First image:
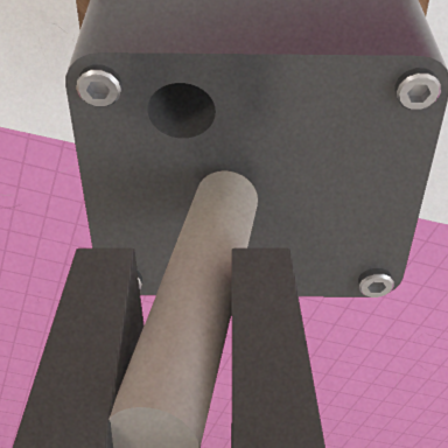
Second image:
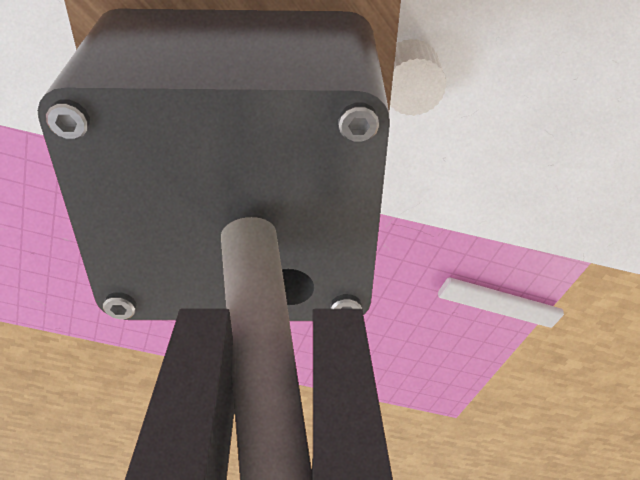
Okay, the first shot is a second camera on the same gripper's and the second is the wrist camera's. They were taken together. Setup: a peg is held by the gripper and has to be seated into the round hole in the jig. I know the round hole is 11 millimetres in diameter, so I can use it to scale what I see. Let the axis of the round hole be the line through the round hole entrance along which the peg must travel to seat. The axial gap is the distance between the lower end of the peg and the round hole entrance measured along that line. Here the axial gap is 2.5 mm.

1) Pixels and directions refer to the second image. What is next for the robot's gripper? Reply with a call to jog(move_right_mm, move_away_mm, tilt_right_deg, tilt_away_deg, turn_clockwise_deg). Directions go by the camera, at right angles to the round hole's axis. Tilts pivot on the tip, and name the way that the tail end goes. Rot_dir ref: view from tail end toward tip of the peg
jog(8.9, 15.7, -10, -11, 0)
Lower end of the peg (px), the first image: (227, 198)
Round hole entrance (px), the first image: (181, 111)
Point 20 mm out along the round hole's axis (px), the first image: (173, 195)
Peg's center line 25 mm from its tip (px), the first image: (199, 287)
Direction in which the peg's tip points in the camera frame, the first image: [0.15, -0.48, 0.87]
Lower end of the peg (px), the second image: (248, 235)
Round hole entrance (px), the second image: (288, 287)
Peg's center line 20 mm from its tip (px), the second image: (258, 324)
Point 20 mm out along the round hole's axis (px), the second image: (285, 361)
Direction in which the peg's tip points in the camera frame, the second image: [-0.15, -0.78, 0.61]
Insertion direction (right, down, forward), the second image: [0.00, -0.65, 0.76]
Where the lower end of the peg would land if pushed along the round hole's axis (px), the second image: (249, 227)
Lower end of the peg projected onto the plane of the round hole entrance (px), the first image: (227, 188)
